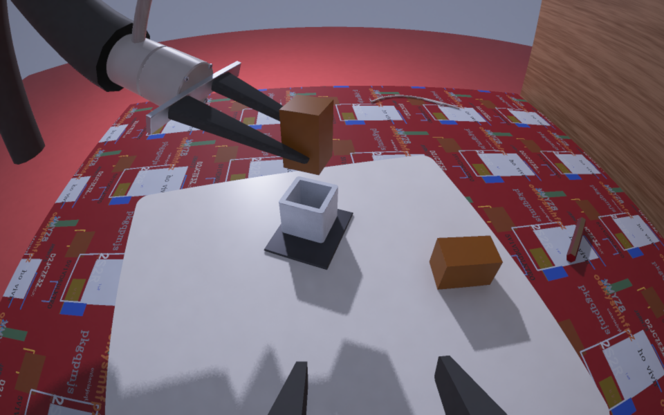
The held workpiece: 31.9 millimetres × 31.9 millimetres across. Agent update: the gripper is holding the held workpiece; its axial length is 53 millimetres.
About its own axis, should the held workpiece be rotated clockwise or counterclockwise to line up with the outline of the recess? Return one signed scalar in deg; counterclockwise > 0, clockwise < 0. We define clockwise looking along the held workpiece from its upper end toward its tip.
0
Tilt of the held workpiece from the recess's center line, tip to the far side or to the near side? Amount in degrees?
0°
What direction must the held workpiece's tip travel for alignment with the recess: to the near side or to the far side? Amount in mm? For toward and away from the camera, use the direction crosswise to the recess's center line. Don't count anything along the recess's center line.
0.0 mm
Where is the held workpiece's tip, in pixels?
[308, 161]
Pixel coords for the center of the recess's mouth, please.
[309, 193]
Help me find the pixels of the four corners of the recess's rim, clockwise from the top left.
[299, 179], [332, 187], [319, 208], [285, 200]
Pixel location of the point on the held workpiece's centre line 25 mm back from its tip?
[307, 135]
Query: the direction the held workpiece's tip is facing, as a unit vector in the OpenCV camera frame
[-0.01, 0.76, 0.65]
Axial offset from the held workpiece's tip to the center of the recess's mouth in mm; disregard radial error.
35.1 mm
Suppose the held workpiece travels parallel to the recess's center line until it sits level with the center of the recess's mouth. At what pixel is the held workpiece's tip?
[309, 193]
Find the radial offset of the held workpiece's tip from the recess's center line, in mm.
0.1
